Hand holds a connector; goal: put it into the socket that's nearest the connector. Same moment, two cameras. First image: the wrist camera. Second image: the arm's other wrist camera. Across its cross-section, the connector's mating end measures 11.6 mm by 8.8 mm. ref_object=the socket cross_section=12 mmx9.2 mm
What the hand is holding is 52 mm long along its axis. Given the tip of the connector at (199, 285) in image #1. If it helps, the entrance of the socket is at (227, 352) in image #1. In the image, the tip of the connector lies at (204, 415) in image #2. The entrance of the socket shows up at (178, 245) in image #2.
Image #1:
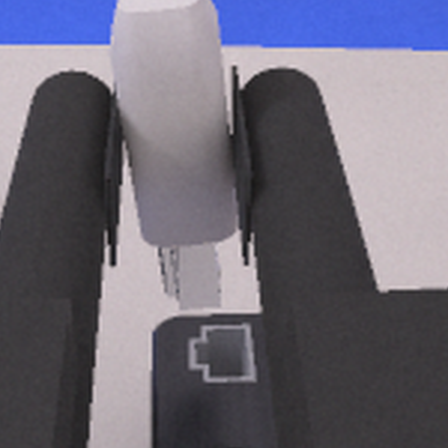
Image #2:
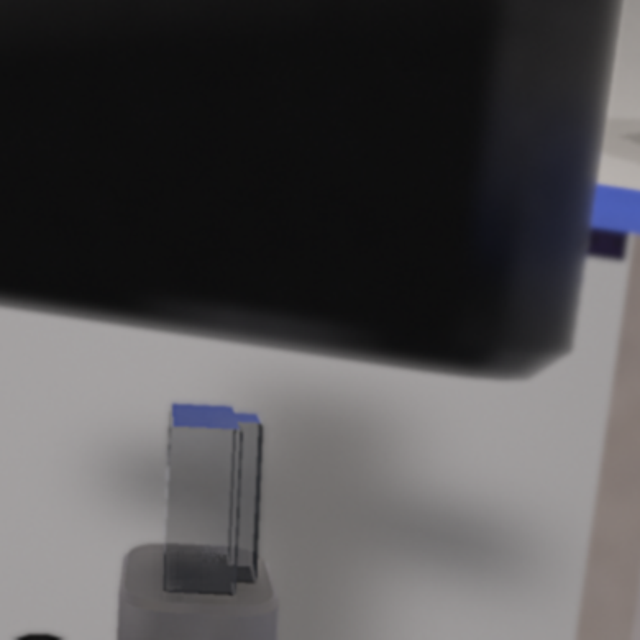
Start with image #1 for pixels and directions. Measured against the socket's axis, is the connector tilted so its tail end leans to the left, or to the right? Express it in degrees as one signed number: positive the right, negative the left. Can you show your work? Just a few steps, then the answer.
Tip at (199, 285)
30 mm back along its center line: (178, 130)
If it were straight, that would be at (199, 128)
The difference has a component of 21.4 px to the left
At about 6.95 px/mm, that's 21.4 / 6.95 = 3.1 mm
Its tail end leans asin(3.1 / 30) = 6° that way, so its tip points to the right
Answer: -6
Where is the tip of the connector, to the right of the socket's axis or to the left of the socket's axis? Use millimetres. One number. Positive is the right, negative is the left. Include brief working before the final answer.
Tip at (199, 285), socket at (227, 352)
Gap along the axis ≈ 15.9 mm
Pushed straight in, it lands at (199, 353)
Its miss has a component of 28.1 px to the left
Scale that way ≈ 5.77 px/mm
Offset = 28.1 / 5.77 = 4.9 mm
Answer: -4.9
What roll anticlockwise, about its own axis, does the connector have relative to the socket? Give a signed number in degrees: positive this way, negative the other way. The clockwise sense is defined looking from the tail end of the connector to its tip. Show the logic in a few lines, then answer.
Across its tip, its midline runs from (172, 287) to (226, 282)
Matched to the socket, that would run from (172, 288) to (226, 282)
So it's rolled about 1° clockwise
Answer: -1
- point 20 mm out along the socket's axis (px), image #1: (230, 265)
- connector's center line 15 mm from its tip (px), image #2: (197, 571)
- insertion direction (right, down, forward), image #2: [0.15, -0.99, 0.01]
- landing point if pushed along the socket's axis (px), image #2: (228, 252)
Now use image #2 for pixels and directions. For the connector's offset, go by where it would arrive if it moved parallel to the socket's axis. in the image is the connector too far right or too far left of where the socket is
too far right
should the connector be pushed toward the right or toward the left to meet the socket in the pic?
toward the left
